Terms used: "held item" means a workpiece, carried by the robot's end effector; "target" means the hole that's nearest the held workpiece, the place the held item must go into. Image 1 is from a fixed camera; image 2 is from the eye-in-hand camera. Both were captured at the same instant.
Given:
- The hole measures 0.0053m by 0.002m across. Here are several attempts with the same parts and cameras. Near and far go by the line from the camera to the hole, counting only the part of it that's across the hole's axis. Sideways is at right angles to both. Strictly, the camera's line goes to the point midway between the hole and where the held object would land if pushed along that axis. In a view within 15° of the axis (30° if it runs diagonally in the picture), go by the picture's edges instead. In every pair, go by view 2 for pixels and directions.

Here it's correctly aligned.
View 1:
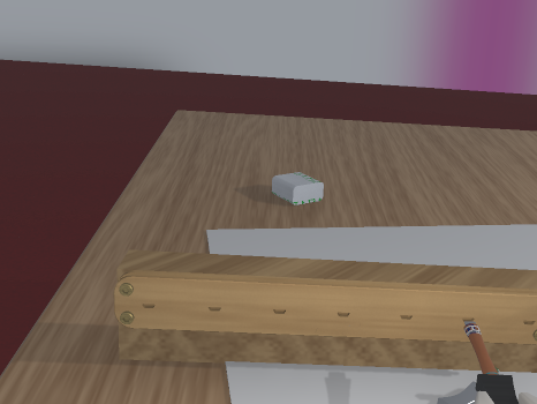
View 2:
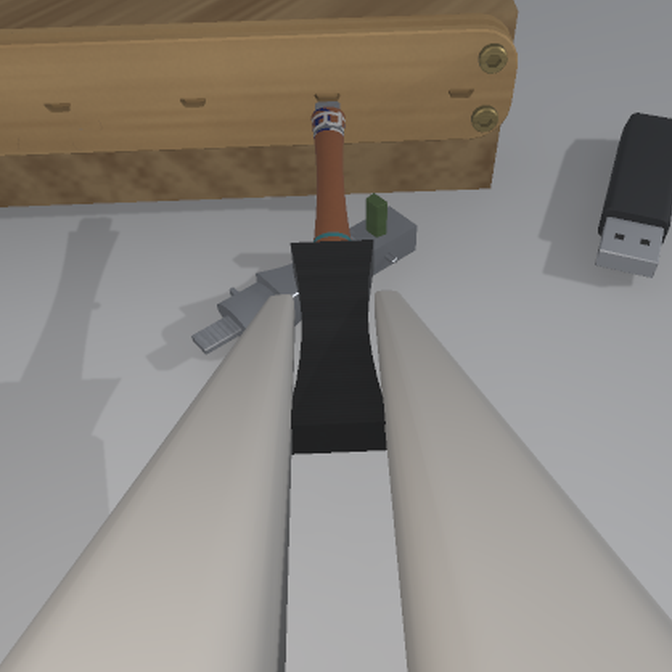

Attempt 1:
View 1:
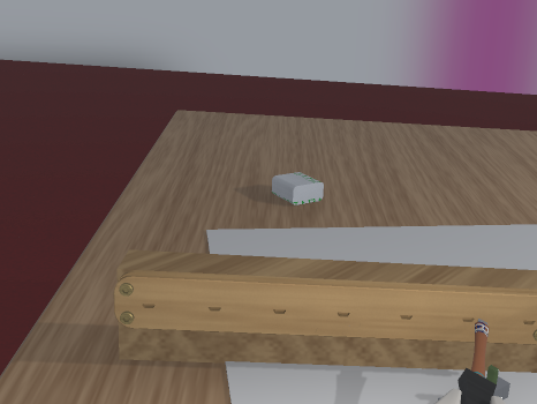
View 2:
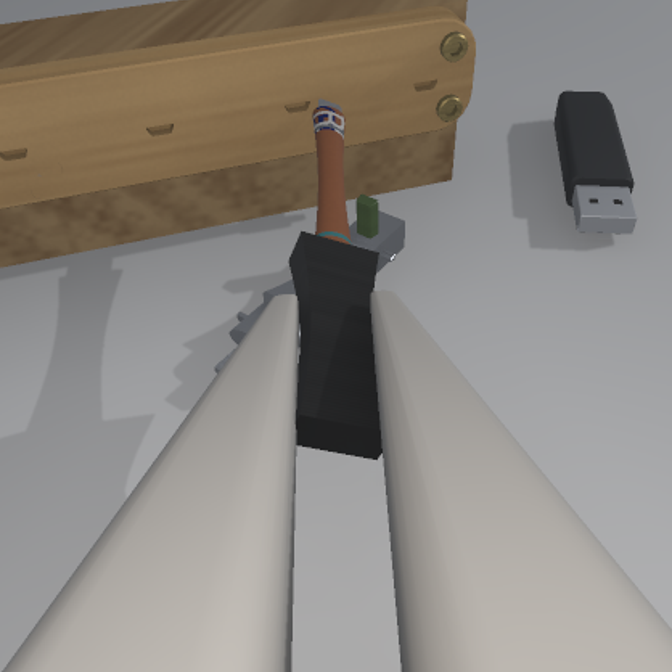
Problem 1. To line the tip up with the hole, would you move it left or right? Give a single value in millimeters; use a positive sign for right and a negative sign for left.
-5.7
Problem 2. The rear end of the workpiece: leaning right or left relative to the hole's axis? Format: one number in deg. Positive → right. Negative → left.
-14
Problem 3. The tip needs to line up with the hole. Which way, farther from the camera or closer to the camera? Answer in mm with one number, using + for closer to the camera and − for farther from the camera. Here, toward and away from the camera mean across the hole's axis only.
2.6
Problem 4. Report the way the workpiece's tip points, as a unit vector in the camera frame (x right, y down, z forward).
[-0.04, -0.76, 0.65]
